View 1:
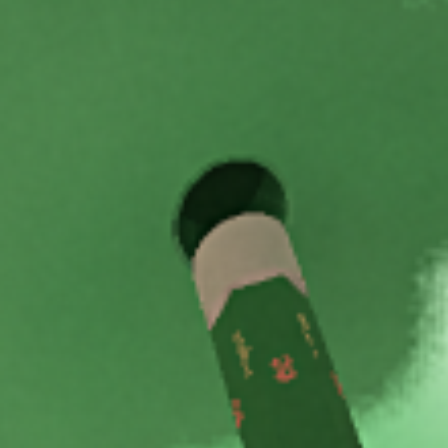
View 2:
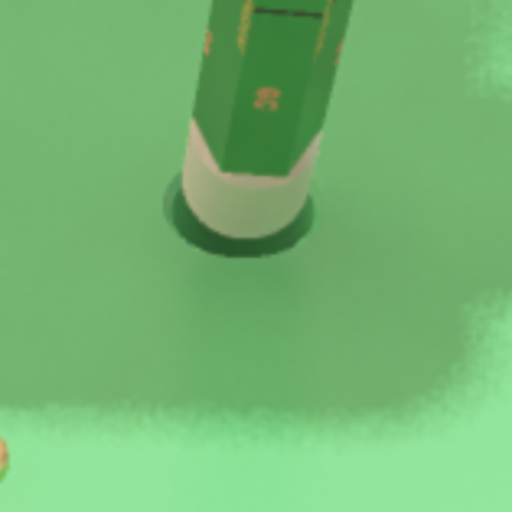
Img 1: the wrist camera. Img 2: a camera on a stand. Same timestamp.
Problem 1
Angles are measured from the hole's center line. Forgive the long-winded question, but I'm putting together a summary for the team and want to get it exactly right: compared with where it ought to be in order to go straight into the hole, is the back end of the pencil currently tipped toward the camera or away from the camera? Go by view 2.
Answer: Toward

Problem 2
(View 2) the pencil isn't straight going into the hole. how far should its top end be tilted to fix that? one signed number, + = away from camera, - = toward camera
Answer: +25.9°

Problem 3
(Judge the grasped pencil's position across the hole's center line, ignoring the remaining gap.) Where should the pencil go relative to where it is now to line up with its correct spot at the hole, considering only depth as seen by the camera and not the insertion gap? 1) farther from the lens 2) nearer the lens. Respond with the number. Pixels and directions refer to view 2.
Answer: 1

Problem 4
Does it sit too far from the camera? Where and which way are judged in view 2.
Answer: No.

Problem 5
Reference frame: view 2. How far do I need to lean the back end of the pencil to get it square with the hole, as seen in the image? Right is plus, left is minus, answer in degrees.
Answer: -4.0°
